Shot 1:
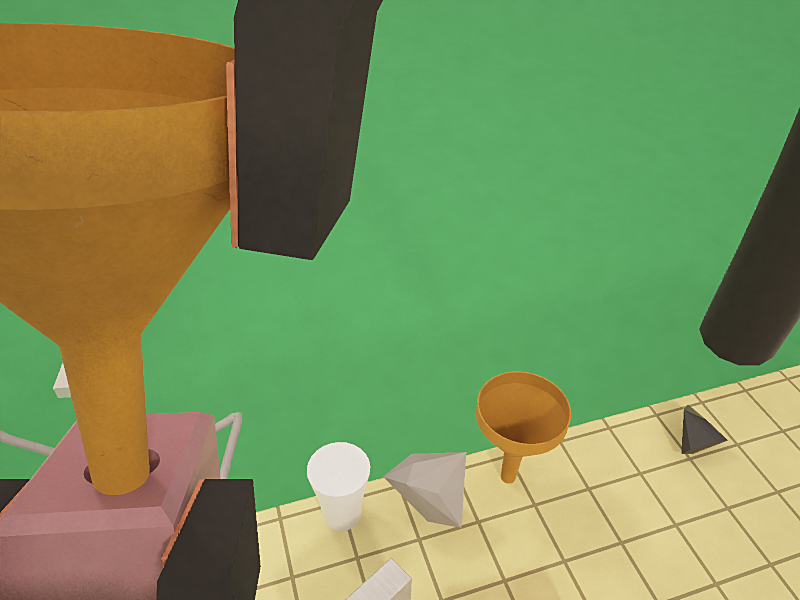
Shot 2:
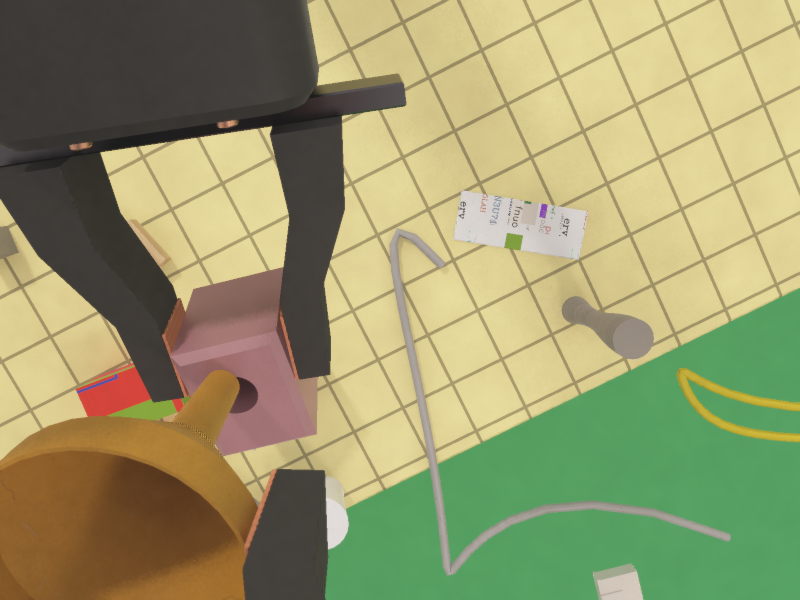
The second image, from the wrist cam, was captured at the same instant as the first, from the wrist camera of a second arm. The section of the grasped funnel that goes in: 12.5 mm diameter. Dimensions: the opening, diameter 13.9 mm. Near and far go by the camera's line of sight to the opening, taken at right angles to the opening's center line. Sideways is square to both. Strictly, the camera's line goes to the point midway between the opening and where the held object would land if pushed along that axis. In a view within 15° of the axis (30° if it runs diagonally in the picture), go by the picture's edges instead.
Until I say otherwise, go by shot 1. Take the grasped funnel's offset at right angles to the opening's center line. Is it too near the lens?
Yes
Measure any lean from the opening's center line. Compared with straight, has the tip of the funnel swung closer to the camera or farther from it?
farther
